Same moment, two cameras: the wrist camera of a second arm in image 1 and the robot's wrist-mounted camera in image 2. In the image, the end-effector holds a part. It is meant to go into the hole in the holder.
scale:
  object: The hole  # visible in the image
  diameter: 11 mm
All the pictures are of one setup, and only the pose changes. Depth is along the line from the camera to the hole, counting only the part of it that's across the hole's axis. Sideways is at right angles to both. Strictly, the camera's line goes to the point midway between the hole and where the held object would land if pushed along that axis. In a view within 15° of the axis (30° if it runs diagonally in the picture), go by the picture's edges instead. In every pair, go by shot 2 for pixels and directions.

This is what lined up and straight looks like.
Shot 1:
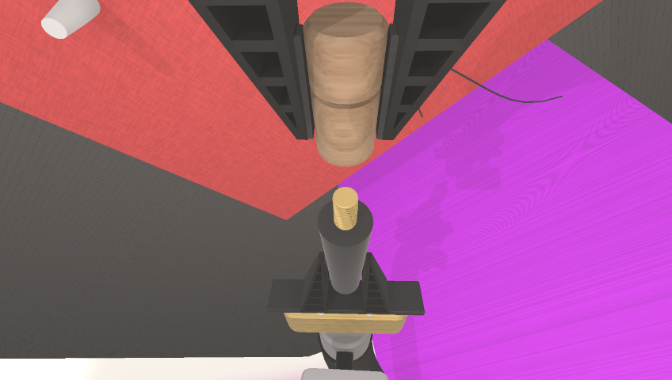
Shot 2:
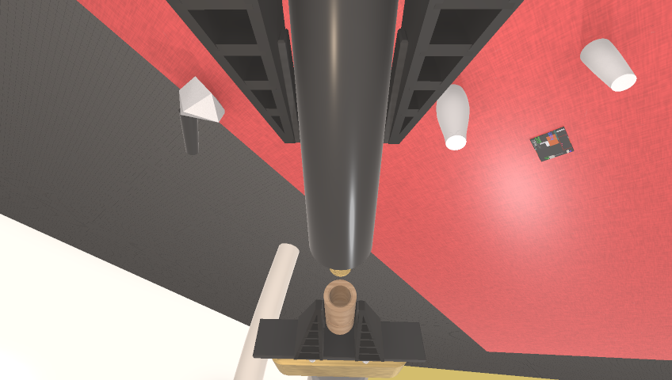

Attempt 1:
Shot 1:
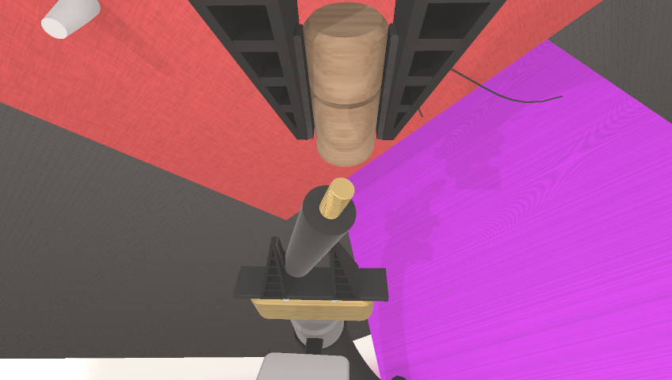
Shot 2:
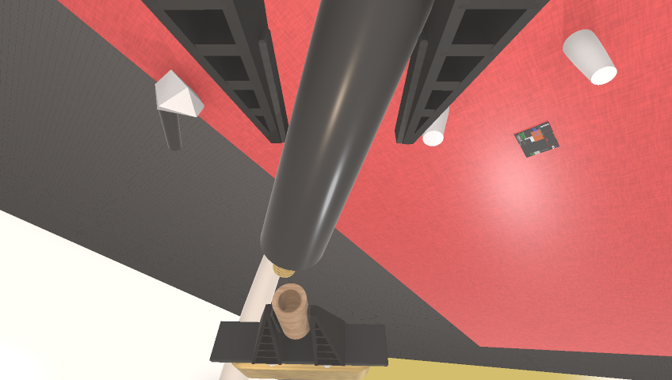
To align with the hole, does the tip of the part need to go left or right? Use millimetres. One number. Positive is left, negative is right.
2.0

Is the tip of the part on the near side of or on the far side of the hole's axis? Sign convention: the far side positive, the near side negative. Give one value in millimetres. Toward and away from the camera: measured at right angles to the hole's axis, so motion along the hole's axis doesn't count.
2.3
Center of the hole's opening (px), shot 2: (289, 299)
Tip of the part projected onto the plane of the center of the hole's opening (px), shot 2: (292, 293)
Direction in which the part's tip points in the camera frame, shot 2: [-0.30, 0.69, 0.65]
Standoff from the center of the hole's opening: 26.4 mm

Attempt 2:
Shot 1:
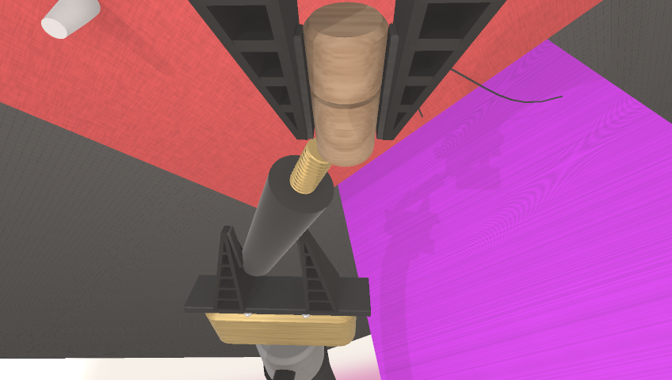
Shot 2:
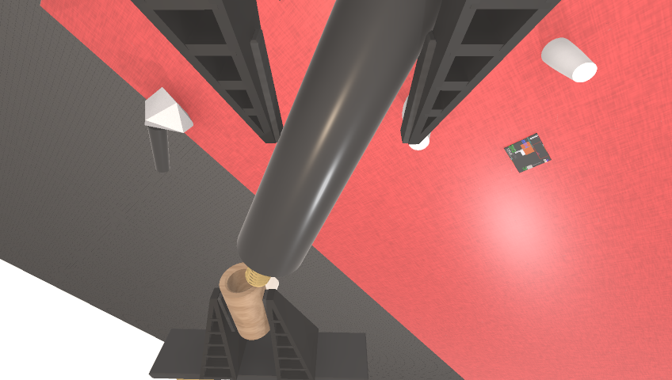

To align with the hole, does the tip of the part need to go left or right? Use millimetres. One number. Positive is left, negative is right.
6.1

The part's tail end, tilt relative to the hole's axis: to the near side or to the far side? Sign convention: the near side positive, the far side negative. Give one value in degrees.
12

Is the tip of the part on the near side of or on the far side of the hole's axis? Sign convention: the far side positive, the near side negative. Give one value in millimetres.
-3.4
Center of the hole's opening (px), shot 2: (241, 278)
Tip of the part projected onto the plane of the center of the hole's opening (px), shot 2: (258, 279)
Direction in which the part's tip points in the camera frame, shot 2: [-0.42, 0.72, 0.55]
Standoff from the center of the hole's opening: 2.1 mm

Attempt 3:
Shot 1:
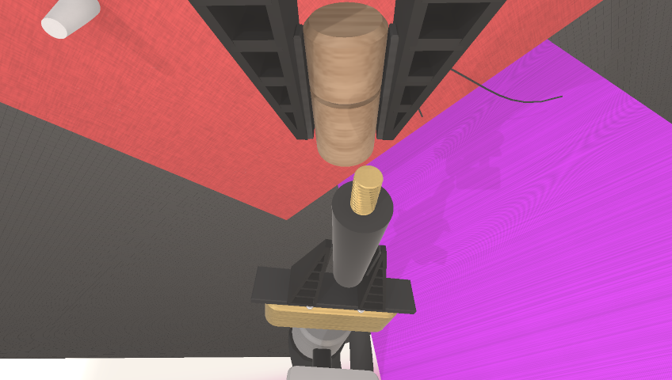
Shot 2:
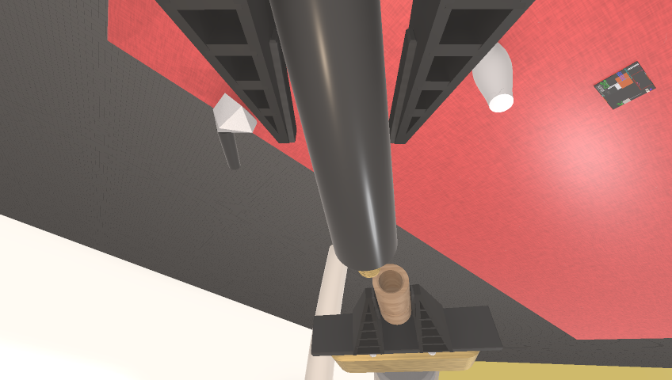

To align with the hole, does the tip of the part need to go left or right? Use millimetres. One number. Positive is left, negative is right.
-7.8

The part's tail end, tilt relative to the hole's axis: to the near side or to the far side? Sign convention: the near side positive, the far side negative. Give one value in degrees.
0
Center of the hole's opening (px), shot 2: (390, 280)
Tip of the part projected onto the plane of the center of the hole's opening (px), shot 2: (373, 282)
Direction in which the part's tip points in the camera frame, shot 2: [0.17, 0.71, 0.69]
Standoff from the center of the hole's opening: 14.2 mm

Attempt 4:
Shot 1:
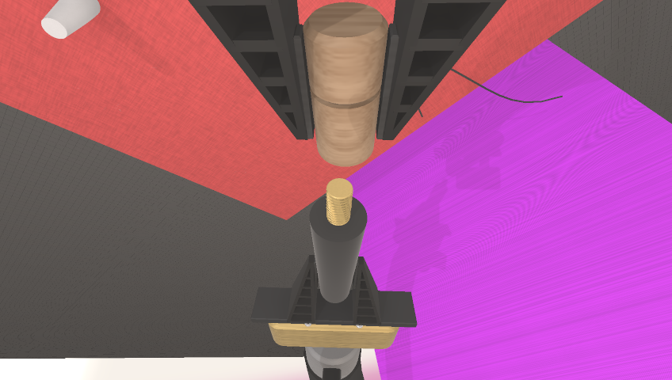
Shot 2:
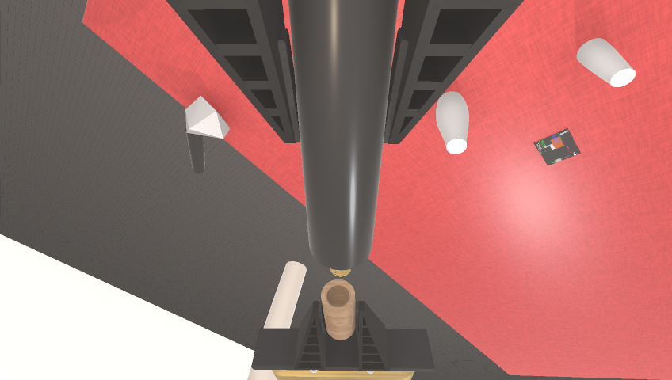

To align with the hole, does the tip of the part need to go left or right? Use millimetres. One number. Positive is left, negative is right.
2.1

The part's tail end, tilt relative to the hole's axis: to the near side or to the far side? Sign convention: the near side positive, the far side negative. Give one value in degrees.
4

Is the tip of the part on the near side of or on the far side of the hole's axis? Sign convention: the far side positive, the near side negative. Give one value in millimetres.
0.4
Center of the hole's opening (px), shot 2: (338, 294)
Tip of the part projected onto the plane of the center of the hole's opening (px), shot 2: (342, 293)
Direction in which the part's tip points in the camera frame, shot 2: [0.01, 0.70, 0.71]
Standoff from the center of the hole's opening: 22.9 mm
